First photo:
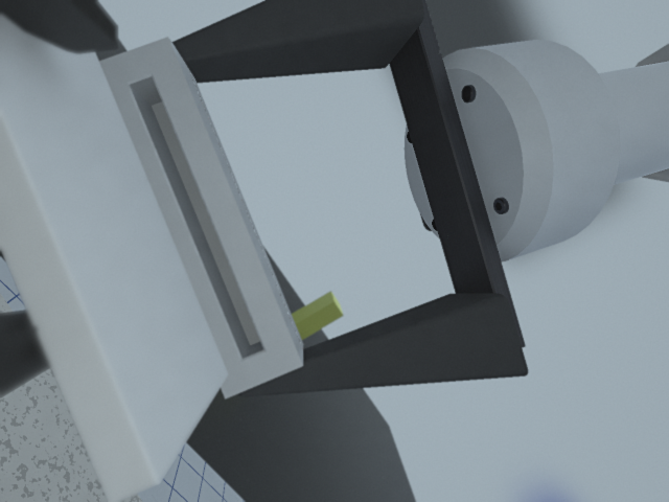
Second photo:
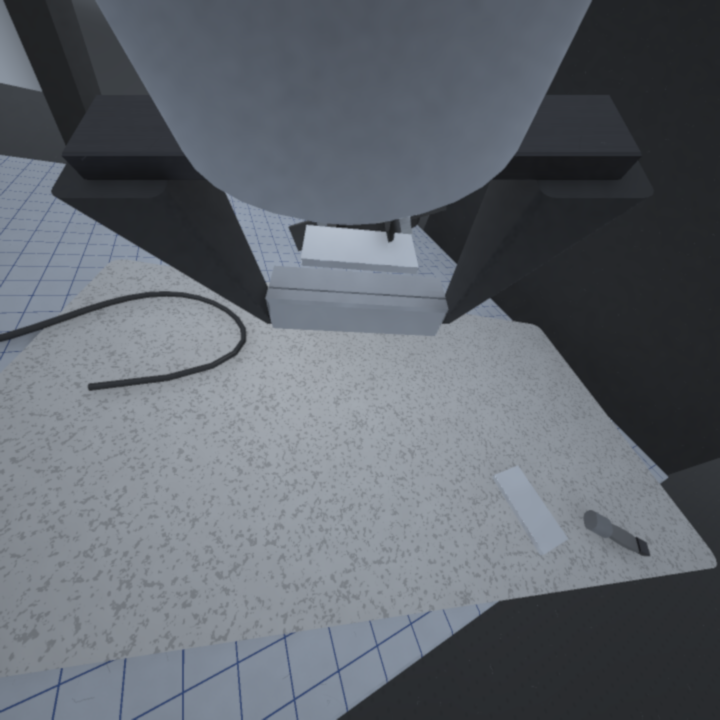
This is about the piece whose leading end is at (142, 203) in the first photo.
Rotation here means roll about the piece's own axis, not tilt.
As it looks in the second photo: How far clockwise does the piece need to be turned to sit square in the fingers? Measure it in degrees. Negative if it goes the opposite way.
-22

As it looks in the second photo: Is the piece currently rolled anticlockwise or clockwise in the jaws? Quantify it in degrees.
22° clockwise

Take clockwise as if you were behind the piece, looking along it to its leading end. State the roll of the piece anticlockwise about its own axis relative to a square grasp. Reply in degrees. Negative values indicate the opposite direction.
22

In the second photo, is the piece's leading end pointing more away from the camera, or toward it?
toward

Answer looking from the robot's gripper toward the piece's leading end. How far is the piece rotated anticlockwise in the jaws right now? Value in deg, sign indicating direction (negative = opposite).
22
